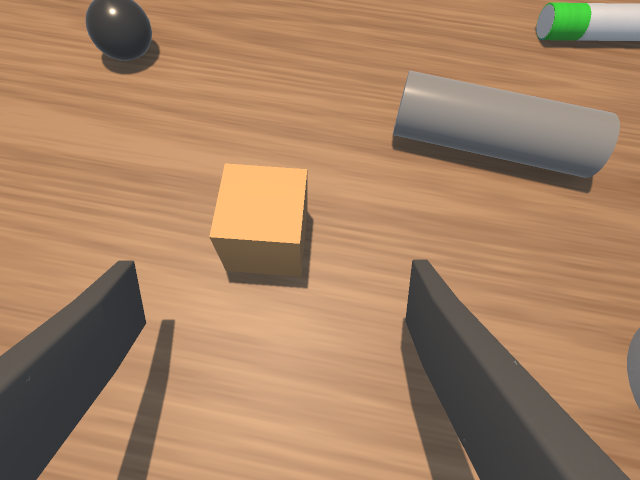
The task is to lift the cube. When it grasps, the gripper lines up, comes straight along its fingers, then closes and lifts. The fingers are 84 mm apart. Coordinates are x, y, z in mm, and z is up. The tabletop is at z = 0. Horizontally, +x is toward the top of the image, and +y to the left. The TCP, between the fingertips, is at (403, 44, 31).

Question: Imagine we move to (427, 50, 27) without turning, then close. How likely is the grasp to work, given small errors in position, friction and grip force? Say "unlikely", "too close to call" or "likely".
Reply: likely

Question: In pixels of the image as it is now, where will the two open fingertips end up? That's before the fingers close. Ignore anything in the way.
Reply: (141, 231) and (383, 230)

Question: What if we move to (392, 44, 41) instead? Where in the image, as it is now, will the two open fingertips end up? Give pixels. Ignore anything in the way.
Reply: (120, 321) and (419, 319)

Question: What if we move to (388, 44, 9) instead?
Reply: (155, 355) and (398, 352)

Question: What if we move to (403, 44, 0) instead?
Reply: (171, 320) and (390, 318)

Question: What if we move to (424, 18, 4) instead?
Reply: (243, 267) and (453, 266)

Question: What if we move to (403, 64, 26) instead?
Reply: (84, 298) and (344, 296)
